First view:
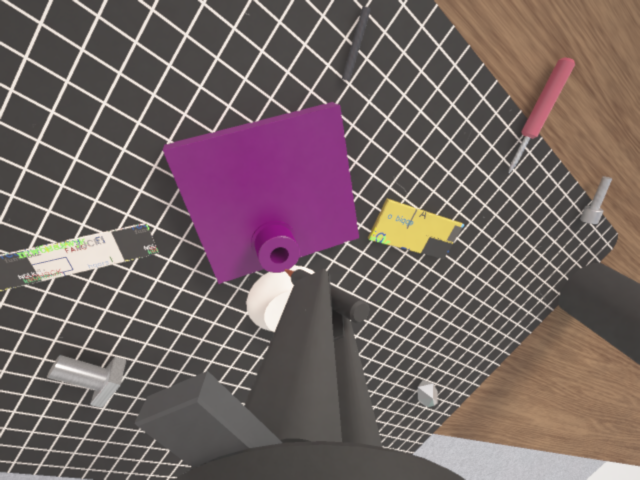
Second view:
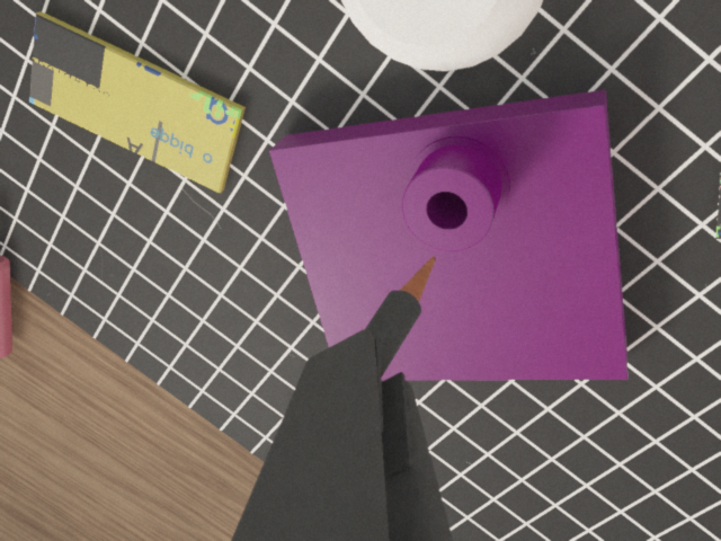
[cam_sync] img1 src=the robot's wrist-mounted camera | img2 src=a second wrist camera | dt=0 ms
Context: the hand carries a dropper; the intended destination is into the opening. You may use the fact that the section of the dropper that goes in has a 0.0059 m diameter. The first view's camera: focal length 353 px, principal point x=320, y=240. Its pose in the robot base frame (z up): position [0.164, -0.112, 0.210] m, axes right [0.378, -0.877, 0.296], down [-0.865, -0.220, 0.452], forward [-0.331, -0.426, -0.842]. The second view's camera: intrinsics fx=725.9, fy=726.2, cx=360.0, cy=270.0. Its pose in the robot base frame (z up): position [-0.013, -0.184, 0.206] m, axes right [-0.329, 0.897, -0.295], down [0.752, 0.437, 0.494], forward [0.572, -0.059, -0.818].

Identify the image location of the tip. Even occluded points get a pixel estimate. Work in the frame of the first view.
x=285, y=270
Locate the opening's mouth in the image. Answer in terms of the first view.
x=279, y=255
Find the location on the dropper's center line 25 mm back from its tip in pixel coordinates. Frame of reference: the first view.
x=306, y=282
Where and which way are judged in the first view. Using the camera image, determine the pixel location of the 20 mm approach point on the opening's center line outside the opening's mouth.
x=286, y=273
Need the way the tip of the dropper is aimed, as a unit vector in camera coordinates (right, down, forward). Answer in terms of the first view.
[-0.49, -0.16, 0.85]
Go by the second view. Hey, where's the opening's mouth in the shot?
x=446, y=210
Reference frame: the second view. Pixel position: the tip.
x=433, y=257
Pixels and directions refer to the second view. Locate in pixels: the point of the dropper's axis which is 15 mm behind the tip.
x=406, y=300
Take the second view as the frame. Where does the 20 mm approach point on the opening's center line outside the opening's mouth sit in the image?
x=430, y=245
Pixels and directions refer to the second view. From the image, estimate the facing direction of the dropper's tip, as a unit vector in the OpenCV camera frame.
[0.48, -0.67, 0.57]
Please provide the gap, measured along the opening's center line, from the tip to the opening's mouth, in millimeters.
20.9 mm
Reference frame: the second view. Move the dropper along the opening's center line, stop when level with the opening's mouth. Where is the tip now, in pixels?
x=450, y=220
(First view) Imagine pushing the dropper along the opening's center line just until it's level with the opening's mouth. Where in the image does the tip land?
x=277, y=251
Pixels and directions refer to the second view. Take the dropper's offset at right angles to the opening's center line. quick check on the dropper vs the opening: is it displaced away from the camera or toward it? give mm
away from the camera, 2.3 mm
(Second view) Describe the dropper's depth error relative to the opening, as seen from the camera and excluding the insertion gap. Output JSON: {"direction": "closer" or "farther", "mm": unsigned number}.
{"direction": "farther", "mm": 2.3}
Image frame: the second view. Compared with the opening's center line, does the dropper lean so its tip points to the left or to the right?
right
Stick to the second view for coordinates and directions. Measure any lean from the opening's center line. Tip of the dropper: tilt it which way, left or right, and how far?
7° to the left
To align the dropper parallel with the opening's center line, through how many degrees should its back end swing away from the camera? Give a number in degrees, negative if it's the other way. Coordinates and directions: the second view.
-19
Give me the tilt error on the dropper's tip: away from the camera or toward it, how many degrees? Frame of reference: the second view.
Toward the camera, 19°
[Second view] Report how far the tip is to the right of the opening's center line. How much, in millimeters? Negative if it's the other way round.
1.9
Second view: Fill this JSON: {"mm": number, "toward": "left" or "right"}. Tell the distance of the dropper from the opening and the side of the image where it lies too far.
{"mm": 1.9, "toward": "right"}
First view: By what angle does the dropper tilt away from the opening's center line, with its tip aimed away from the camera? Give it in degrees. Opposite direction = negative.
12
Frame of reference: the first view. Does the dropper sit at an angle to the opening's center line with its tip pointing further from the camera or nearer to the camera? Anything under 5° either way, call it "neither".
further
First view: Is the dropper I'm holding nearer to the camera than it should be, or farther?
It's nearer than it should be.
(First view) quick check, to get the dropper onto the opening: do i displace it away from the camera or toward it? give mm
away from the camera, 3.0 mm
